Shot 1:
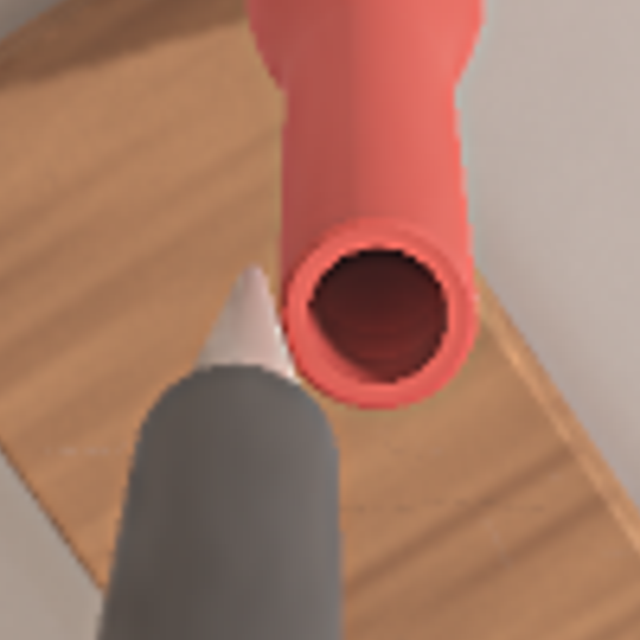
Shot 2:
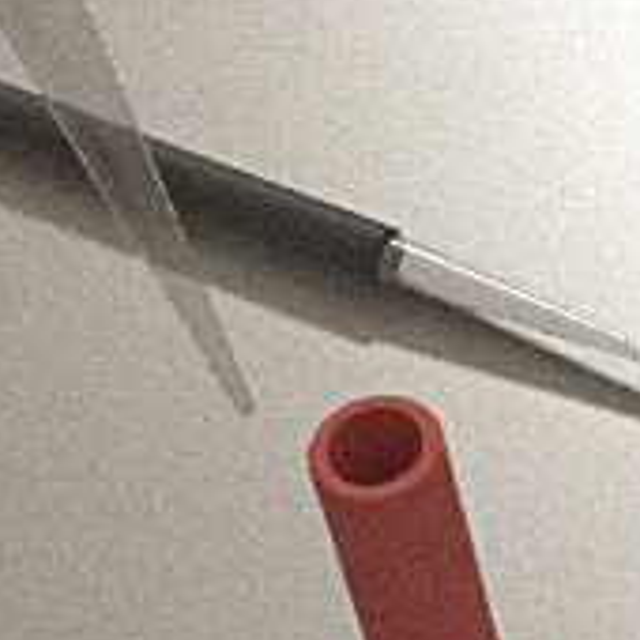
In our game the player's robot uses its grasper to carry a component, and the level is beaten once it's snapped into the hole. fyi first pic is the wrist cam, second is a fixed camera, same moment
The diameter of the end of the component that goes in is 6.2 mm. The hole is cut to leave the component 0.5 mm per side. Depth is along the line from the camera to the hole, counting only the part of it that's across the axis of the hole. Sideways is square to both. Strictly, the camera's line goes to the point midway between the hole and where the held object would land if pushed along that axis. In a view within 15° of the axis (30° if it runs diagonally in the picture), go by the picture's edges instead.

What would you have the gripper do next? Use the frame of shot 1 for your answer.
Swing the component's back end 7 degrees away from the camera, pivoting on its leading end. Shift the component 6 mm right and 5 mm away from the camera. Then guide it straight in.
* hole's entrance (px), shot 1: x=377, y=316
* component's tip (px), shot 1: x=251, y=278
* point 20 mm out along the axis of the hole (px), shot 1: x=382, y=434
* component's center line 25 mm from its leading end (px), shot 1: x=244, y=361
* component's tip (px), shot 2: x=246, y=409
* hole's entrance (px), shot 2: x=375, y=446
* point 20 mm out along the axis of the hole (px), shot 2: x=324, y=276
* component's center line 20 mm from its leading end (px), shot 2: x=149, y=220
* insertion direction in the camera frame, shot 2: [0.03, 0.67, 0.75]
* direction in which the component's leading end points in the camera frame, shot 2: [0.15, 0.69, 0.71]
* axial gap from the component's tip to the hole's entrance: 11 mm
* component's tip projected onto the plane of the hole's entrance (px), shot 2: x=276, y=497
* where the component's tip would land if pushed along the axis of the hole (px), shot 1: x=254, y=221

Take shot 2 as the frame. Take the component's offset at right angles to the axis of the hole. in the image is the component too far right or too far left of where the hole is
too far left

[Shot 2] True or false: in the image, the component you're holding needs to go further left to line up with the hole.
False
